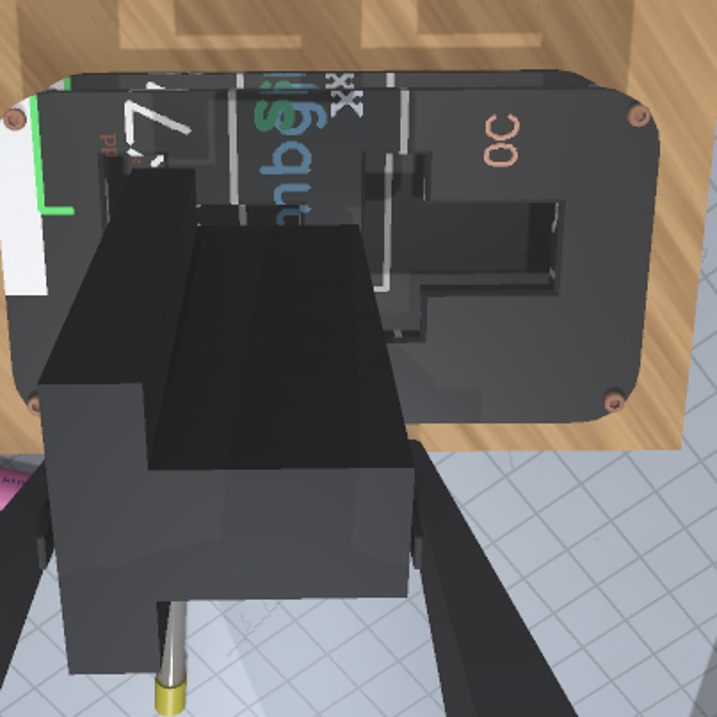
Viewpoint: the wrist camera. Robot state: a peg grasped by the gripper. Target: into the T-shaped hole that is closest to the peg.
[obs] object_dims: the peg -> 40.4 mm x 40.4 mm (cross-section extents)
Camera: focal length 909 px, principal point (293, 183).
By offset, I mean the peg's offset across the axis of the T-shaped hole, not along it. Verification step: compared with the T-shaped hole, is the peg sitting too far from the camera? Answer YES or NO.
NO

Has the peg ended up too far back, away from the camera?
No

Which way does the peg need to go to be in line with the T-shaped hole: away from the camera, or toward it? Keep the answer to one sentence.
It needs to go away from the camera.

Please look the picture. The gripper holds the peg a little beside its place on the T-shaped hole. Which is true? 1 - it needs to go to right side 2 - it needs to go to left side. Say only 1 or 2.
2

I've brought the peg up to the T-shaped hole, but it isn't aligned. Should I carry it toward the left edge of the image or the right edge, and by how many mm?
The left edge, 9.6 mm

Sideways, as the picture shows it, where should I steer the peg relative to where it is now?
Further left

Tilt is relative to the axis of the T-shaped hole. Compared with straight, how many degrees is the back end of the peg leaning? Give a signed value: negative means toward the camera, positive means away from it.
+5.6°

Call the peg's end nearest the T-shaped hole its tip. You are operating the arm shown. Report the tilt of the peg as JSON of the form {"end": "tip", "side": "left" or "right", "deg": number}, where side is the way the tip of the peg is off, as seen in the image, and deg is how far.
{"end": "tip", "side": "left", "deg": 2.6}

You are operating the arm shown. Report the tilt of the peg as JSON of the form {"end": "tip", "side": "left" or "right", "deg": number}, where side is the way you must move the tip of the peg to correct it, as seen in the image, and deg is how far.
{"end": "tip", "side": "right", "deg": 2.6}

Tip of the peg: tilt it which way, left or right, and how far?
2.6° to the right
